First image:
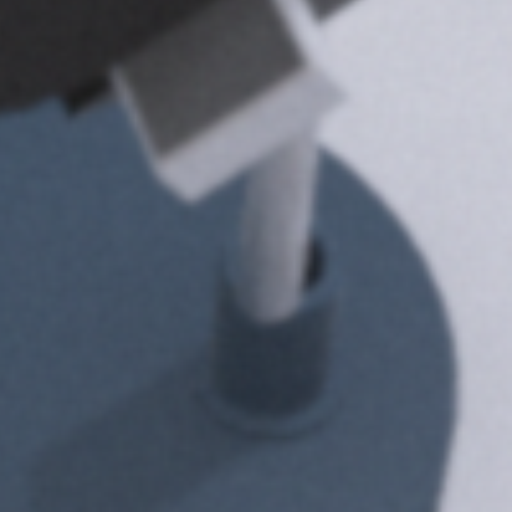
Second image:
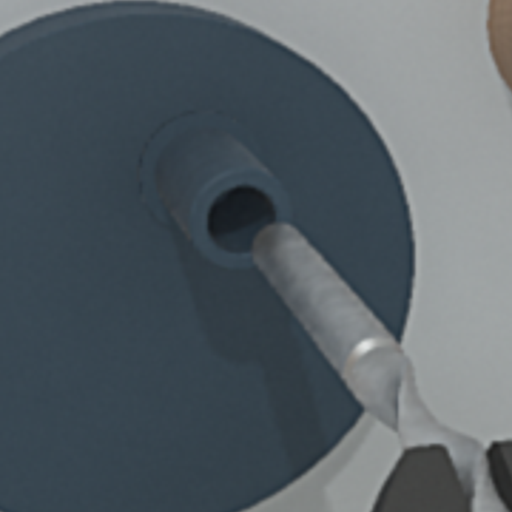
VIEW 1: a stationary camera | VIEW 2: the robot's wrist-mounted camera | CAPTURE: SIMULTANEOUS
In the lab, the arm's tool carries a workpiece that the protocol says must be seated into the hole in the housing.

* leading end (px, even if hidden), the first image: (266, 298)
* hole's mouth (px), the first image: (282, 259)
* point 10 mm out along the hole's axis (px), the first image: (290, 199)
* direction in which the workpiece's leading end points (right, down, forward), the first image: [-0.07, 0.61, 0.79]
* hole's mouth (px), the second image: (242, 221)
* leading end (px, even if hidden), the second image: (275, 246)
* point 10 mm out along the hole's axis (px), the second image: (267, 251)
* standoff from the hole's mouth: 0 mm
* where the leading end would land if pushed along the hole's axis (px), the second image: (275, 246)
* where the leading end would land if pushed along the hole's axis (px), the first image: (266, 299)

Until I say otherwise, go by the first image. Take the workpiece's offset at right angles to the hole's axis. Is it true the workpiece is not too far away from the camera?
Yes

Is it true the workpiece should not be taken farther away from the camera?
No

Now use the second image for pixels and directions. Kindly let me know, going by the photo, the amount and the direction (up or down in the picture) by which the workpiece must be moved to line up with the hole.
Up, 3 mm
